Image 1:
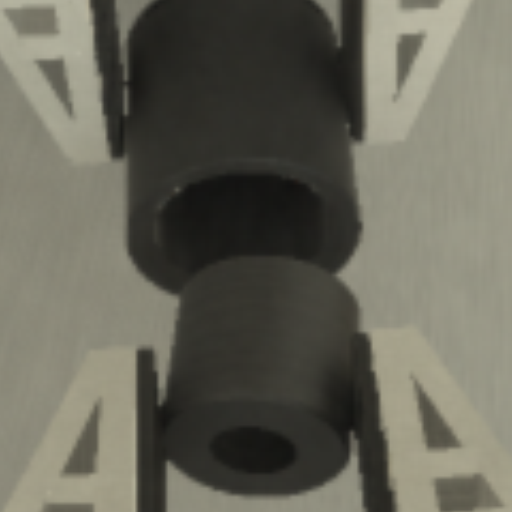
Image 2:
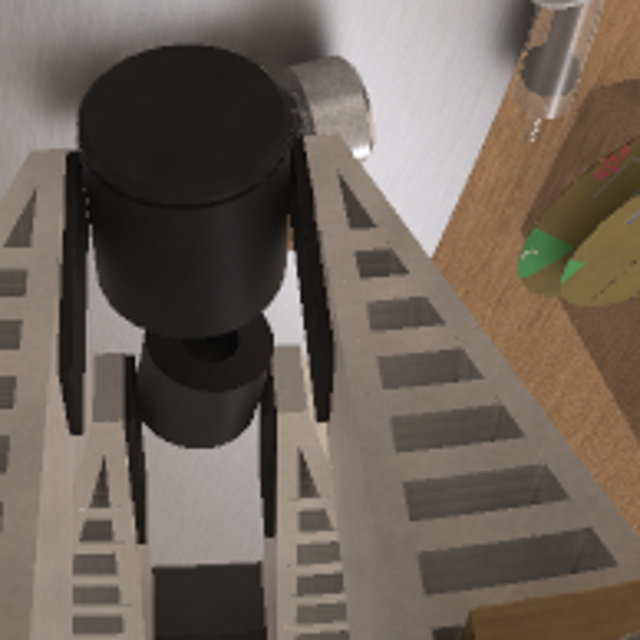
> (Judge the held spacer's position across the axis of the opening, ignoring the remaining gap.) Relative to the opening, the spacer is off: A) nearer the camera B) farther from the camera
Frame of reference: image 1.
A
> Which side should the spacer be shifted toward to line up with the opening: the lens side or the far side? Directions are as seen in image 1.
the far side
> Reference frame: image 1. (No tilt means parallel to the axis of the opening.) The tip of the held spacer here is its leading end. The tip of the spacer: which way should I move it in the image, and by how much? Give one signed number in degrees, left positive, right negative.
8°
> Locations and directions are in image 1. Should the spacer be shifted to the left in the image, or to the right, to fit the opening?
It should be shifted to the left.
